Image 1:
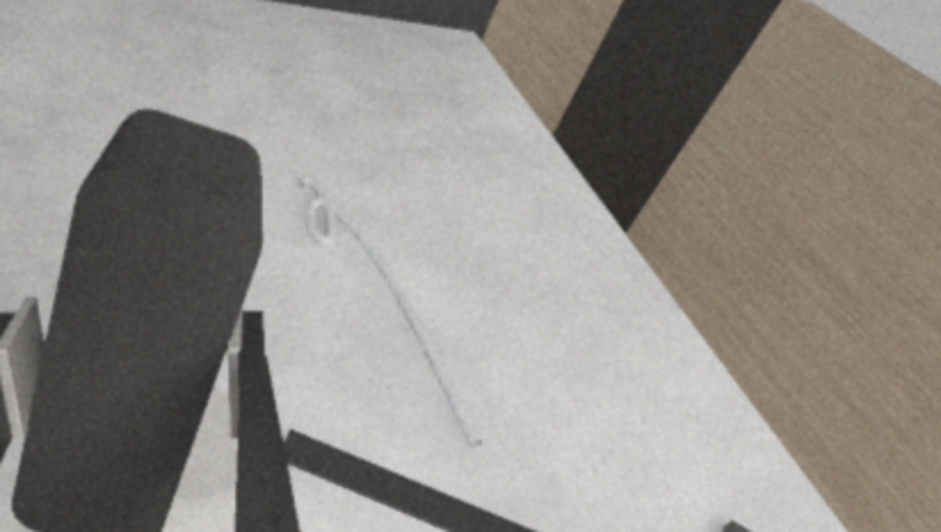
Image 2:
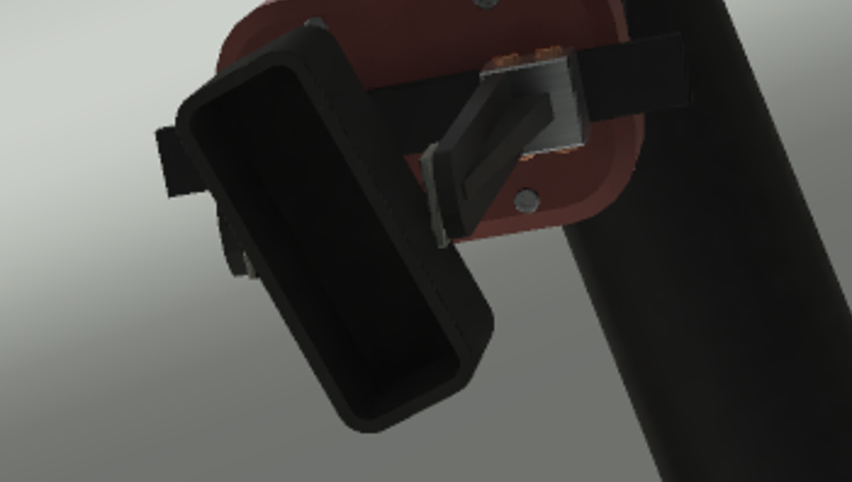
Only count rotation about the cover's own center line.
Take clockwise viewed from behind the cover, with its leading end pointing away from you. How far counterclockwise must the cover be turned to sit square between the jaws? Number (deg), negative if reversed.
18

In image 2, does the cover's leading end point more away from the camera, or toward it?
toward
